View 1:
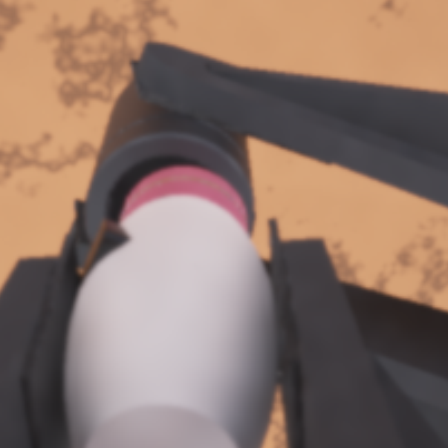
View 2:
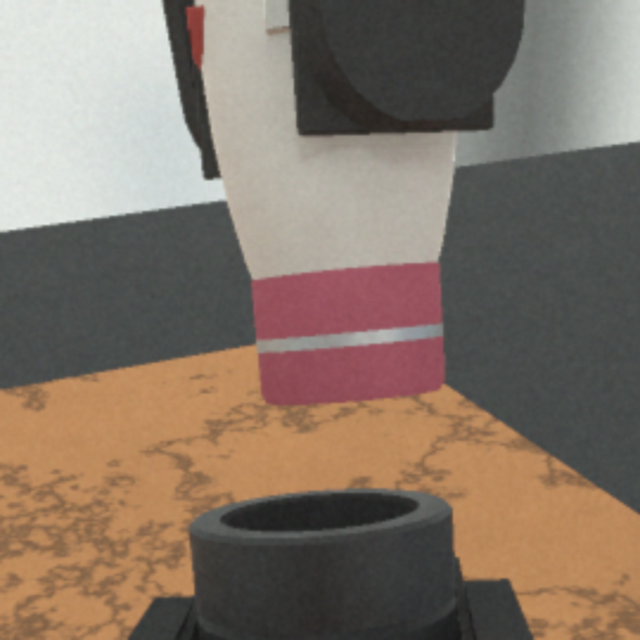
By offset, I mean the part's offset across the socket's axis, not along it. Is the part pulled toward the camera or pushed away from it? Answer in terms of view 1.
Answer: pulled
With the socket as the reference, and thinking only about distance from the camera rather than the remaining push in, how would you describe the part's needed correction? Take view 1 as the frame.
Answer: Further from the camera
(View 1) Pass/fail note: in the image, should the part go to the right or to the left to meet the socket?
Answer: To the left
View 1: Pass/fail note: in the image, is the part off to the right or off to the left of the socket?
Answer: Off to the right
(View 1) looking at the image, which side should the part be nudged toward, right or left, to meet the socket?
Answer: left
